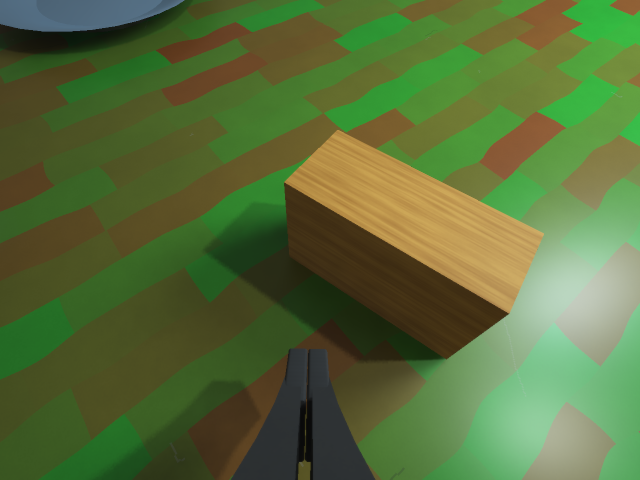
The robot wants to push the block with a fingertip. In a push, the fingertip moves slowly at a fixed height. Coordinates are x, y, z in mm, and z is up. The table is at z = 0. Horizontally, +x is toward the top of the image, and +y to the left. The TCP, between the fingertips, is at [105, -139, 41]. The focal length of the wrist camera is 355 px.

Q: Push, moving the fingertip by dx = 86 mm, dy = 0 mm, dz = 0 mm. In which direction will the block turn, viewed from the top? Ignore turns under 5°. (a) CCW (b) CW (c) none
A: b
